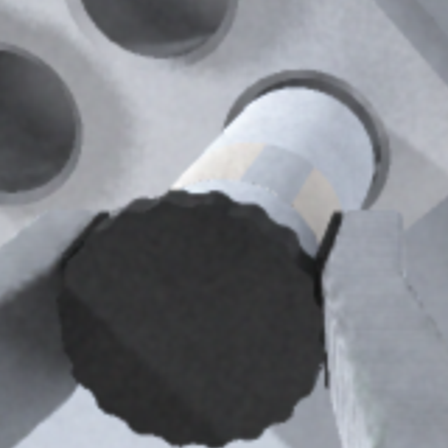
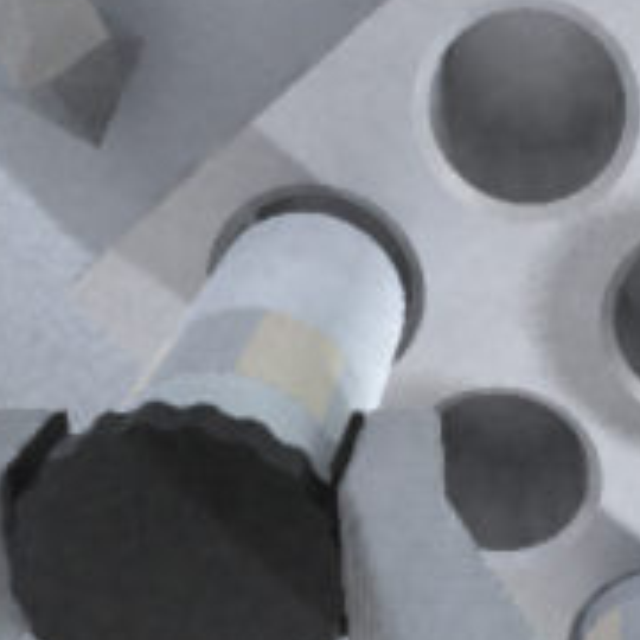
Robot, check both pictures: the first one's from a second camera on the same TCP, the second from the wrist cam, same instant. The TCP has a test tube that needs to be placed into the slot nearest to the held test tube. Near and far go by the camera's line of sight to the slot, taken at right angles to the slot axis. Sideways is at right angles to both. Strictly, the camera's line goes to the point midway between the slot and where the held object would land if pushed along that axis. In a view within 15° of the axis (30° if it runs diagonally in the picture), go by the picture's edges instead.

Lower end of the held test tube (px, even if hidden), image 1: (301, 158)
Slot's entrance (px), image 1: (305, 153)
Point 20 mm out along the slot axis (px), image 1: (285, 185)
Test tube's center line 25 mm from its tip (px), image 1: (274, 201)
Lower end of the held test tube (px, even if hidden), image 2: (311, 301)
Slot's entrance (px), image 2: (316, 289)
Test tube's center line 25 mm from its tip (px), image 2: (277, 371)
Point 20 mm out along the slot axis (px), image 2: (291, 342)
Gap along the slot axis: 4.3 mm
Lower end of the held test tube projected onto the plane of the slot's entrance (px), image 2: (316, 290)
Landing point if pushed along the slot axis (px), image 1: (305, 152)
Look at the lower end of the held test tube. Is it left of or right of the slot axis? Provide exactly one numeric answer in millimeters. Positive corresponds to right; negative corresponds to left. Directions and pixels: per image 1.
0.0
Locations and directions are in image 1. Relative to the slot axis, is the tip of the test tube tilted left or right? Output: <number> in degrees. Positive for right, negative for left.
0
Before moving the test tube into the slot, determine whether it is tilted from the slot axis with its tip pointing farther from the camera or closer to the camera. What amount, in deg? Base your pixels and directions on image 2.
0°
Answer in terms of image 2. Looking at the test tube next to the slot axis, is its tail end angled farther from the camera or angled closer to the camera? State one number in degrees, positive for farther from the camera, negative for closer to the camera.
0
